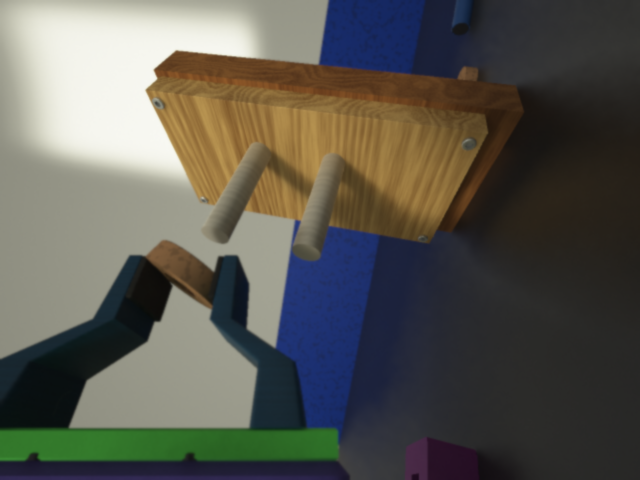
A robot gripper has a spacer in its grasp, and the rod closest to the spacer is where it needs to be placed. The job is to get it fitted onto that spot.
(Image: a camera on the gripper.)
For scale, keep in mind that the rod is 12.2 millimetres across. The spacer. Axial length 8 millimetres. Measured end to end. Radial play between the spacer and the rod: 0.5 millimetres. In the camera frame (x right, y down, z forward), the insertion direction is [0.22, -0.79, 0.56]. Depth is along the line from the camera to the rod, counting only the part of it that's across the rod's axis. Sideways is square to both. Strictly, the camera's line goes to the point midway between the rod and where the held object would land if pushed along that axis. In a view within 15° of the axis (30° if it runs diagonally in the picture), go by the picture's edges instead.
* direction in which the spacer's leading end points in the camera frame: [0.51, -0.72, 0.46]

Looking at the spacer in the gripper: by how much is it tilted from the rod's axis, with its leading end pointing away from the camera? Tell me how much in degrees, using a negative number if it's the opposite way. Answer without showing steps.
-11
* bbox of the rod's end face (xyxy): [201, 226, 228, 243]
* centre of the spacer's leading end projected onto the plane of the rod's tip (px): (218, 225)
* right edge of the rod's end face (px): (228, 241)
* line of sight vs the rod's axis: 62°
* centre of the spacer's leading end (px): (196, 267)
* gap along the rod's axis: 19.7 mm

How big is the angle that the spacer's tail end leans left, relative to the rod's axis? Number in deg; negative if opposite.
14

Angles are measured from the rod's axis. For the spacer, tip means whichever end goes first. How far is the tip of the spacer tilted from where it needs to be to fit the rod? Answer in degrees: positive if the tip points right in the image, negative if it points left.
+14°

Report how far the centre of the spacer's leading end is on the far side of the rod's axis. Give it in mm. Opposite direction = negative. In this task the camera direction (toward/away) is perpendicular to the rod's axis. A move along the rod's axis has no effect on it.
-8.6

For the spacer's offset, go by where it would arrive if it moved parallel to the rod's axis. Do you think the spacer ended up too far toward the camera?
Yes
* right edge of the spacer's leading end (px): (228, 292)
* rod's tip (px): (215, 235)
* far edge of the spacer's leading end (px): (194, 274)
